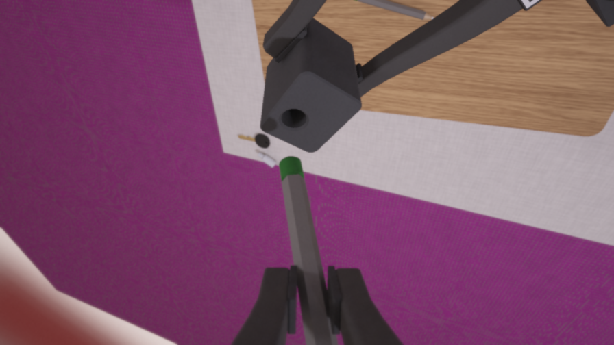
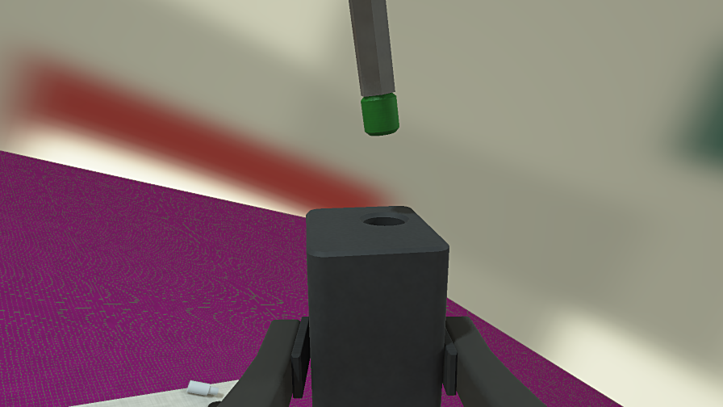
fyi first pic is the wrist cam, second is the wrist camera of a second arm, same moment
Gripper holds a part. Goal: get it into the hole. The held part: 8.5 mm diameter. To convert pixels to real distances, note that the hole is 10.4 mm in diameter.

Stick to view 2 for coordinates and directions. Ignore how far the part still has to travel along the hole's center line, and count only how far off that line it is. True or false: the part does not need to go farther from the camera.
True
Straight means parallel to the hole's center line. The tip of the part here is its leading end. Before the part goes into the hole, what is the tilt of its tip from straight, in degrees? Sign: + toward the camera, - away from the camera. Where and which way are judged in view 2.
-6°
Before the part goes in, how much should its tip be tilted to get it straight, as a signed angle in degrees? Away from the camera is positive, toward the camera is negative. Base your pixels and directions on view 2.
-6°
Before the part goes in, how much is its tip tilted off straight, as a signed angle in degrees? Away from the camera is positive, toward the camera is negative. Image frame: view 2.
+6°
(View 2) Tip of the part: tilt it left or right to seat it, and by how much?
Left by 7°
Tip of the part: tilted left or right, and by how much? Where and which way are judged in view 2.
Right by 7°
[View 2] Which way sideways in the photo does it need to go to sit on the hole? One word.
right
